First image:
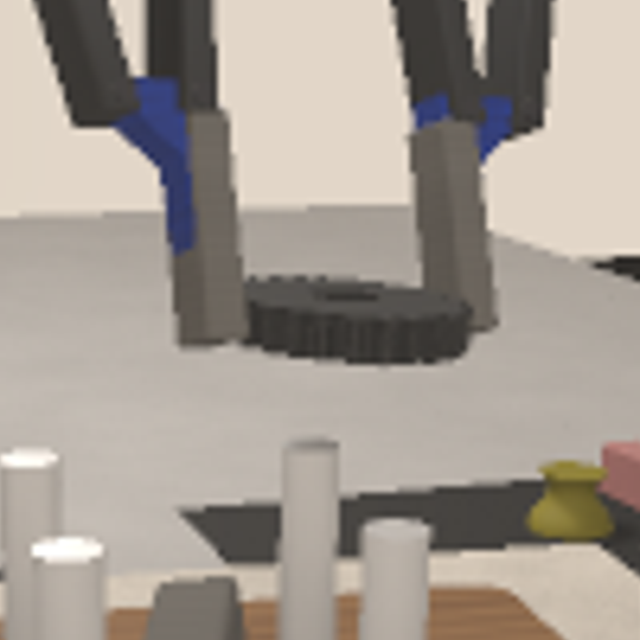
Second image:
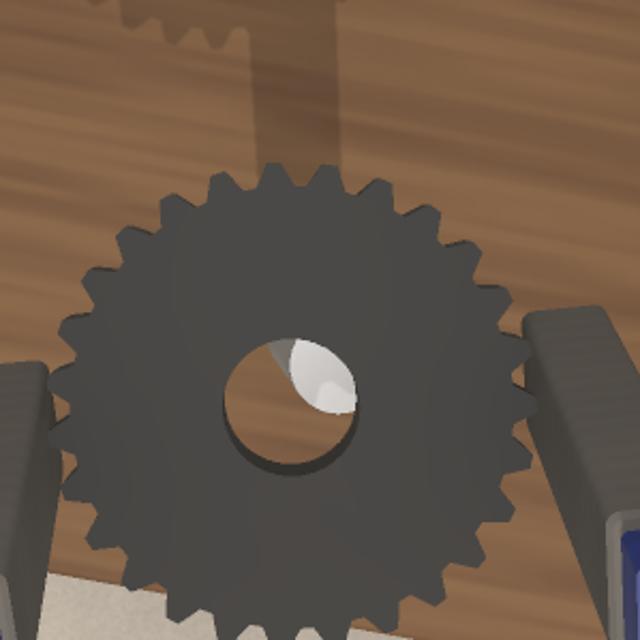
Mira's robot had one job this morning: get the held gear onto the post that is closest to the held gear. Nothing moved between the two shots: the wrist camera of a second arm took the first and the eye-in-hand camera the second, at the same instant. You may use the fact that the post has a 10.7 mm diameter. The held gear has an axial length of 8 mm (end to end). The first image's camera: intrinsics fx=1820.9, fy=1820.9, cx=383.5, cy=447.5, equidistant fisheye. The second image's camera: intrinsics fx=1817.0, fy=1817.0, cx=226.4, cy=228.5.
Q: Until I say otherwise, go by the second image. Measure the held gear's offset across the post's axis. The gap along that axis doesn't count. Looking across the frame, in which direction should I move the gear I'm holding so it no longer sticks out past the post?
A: To the right.
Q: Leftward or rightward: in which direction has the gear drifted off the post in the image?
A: Leftward
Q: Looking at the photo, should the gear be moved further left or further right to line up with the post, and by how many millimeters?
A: Further right, 7 mm
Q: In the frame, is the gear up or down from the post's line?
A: It's down from the line in the frame.
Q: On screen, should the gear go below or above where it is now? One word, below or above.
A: above
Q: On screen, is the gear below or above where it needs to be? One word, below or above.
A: below
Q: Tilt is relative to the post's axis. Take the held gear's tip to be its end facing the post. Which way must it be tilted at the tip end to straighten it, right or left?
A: left
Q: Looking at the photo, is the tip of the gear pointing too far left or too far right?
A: It's pointing too far right.
